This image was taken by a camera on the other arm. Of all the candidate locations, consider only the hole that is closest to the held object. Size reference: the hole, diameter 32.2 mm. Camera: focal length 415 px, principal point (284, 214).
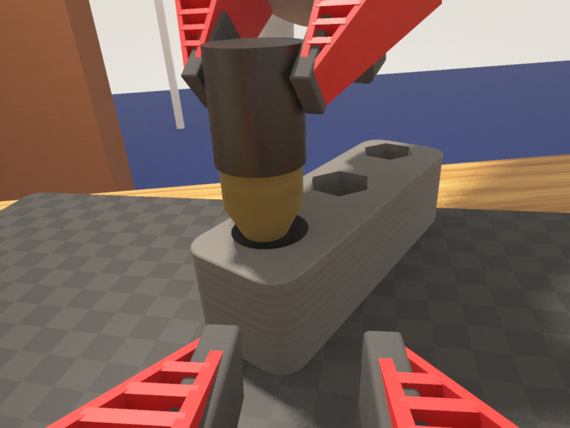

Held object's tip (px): (265, 230)
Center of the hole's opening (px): (269, 228)
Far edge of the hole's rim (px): (268, 211)
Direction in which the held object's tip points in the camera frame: [0.03, 0.89, 0.46]
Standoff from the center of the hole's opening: 1 mm
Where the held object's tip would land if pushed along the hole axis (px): (265, 232)
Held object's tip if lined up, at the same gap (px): (269, 226)
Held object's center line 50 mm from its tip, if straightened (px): (253, 106)
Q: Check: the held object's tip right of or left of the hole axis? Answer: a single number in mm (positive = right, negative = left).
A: -2
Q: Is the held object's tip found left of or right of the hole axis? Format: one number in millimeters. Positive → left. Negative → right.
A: 2
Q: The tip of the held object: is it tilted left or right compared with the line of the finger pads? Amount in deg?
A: Left, 2°
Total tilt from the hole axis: 2°
